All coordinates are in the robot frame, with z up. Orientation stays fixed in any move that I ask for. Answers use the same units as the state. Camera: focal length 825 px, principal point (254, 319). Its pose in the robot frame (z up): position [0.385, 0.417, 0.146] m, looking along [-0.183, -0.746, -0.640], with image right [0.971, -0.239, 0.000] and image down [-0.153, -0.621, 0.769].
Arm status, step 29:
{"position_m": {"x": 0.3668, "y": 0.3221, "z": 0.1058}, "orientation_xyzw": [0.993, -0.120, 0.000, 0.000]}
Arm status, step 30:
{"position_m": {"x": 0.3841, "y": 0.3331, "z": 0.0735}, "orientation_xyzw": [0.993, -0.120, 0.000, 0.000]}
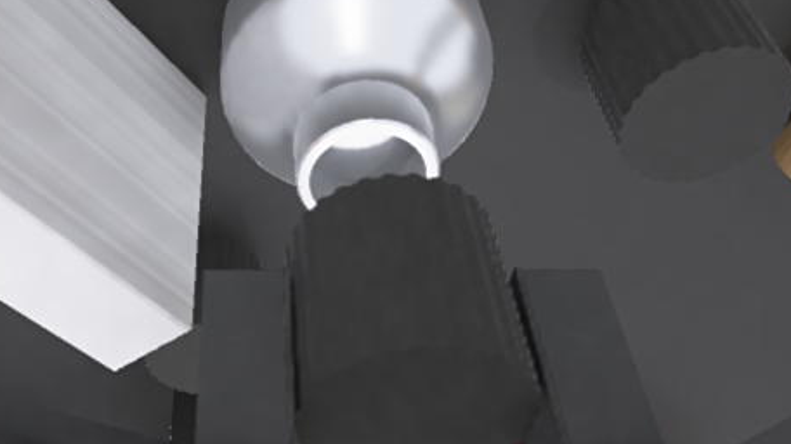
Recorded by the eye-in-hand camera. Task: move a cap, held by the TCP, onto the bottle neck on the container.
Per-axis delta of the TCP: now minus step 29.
{"x": 0.0173, "y": 0.0110, "z": -0.0323}
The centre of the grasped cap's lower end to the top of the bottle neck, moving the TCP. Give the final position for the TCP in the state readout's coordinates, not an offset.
{"x": 0.3823, "y": 0.3260, "z": 0.0495}
